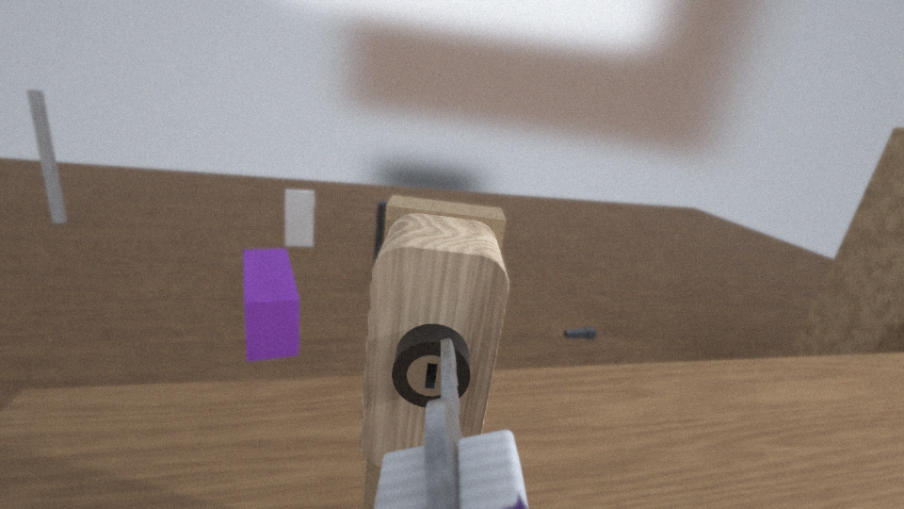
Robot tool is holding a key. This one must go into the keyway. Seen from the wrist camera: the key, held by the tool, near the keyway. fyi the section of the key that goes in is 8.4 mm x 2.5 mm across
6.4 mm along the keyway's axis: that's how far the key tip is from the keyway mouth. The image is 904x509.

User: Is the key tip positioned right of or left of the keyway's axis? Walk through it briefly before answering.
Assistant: Tip at x=448, y=346, keyway at x=431, y=376
Gap along the axis ≈ 6.4 mm
Pushed straight in, it lands at x=448, y=334
Its miss has a component of 15.9 px right
Scale that way ≈ 3.41 px/mm
Offset = 15.9 / 3.41 = 4.7 mm
=> right

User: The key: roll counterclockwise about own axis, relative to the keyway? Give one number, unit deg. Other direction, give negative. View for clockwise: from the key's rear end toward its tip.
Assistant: 21

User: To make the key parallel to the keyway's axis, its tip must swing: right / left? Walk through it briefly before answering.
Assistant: Tip at x=448, y=346
30 mm back along its center line: x=452, y=422
If it were straight, that would be at x=447, y=423
The difference has a component of 4.3 px right
At about 4.75 px/mm, that's 4.3 / 4.75 = 0.9 mm
Its rear end leans asin(0.9 / 30) = 2° that way, so its tip points left
=> right

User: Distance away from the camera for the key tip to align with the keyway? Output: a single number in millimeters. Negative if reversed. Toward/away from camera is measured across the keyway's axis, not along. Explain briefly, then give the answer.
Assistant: Tip at x=448, y=346, keyway at x=431, y=376
Gap along the axis ≈ 6.4 mm
Pushed straight in, it lands at x=448, y=334
Its miss has a component of 42.4 px toward the camera
Scale that way ≈ 2.93 px/mm
Offset = 42.4 / 2.93 = 14.5 mm
=> 14.5
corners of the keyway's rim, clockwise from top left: x=427, y=362, x=437, y=363, x=434, y=389, x=424, y=387
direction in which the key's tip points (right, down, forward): [-0.03, -0.34, 0.94]
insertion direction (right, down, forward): [0.00, -0.35, 0.94]
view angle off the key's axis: 32 degrees
